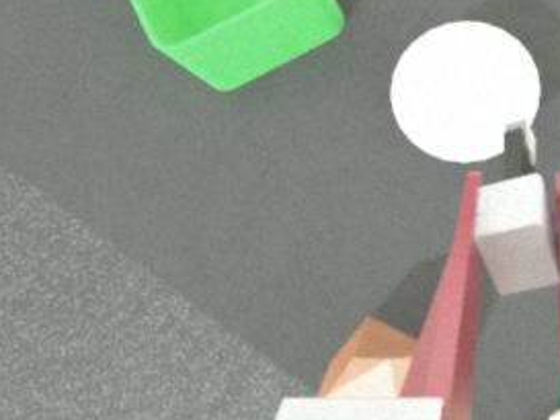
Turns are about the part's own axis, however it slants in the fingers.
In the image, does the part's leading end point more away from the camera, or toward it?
Away

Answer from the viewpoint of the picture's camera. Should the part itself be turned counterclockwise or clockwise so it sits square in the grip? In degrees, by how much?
17° clockwise

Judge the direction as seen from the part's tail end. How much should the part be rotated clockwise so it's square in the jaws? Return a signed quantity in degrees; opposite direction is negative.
+17

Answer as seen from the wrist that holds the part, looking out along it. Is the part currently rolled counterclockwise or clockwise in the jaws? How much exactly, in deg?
17° counterclockwise
